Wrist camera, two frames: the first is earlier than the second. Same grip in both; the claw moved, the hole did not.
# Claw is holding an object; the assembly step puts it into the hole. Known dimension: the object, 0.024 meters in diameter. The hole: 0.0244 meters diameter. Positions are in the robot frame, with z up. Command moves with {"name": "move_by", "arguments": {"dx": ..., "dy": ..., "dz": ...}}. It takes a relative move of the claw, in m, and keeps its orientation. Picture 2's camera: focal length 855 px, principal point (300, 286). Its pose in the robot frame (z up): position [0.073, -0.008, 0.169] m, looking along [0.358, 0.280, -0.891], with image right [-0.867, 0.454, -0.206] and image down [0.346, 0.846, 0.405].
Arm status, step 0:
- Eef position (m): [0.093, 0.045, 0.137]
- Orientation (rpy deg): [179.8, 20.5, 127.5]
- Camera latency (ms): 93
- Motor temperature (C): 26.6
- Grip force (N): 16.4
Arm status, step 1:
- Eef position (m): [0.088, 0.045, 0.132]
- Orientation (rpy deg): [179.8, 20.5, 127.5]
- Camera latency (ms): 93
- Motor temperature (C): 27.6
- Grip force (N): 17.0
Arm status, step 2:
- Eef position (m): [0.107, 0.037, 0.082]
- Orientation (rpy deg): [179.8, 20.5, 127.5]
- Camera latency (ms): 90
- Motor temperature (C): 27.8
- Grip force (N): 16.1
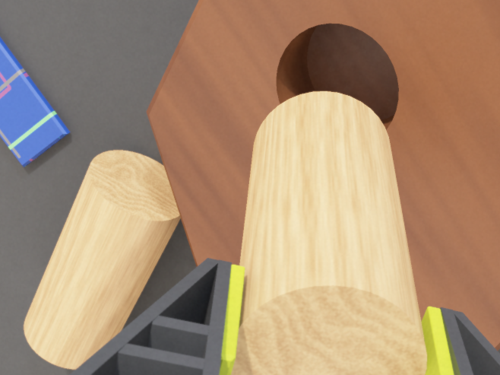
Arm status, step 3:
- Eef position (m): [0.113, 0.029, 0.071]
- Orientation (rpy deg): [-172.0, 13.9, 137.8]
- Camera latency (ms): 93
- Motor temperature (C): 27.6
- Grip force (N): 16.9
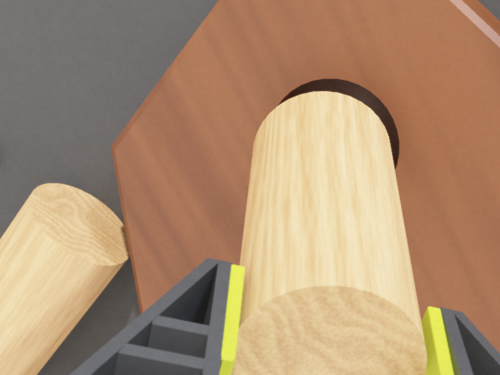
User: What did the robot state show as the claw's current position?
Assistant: [0.113, 0.029, 0.071]

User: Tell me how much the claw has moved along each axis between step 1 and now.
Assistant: [0.025, -0.016, -0.061]

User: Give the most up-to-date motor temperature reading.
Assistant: 27.6 C

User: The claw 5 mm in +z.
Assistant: {"name": "move_by", "arguments": {"dx": 0.000, "dy": 0.000, "dz": 0.005}}
